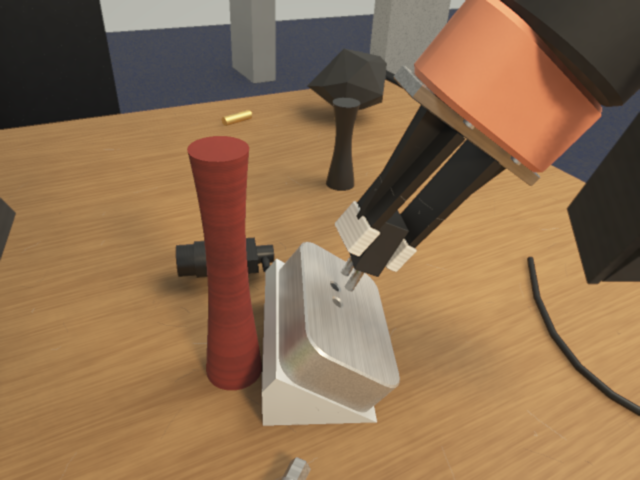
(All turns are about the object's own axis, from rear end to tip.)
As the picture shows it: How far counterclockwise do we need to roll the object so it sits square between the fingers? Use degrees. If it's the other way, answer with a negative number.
+13
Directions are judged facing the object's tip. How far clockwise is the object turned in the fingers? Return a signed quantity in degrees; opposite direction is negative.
-13
